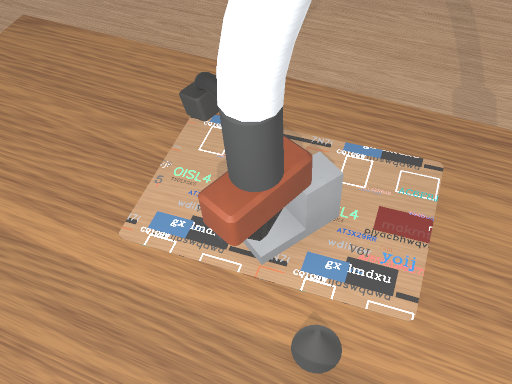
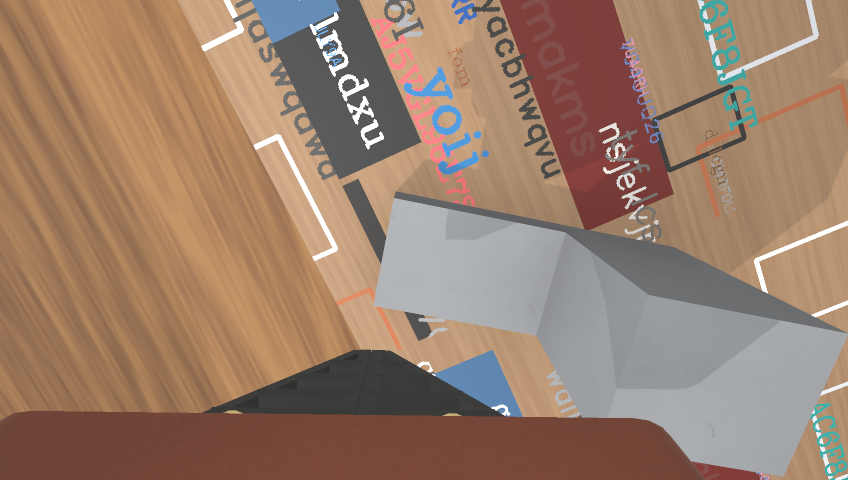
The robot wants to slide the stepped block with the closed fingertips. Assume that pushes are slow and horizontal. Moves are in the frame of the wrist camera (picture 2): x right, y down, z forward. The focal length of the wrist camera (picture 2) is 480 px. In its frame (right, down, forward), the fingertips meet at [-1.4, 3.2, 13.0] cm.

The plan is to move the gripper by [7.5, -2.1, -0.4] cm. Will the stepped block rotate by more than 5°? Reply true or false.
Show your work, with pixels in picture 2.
The push goes from [371, 358] to [656, 283].
In picture 2, it goes mostly right.
The center of mass is at [603, 310]. Projected to the push's height, it's at [631, 338].
The push's line passes above the center of mass.
Pushing right, above the center of mass, turns it clockwise.
Answer: true

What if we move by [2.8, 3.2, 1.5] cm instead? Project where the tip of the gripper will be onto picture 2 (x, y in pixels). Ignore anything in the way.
[468, 452]

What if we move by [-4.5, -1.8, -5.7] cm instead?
[38, 332]

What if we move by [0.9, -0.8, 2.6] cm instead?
[409, 314]
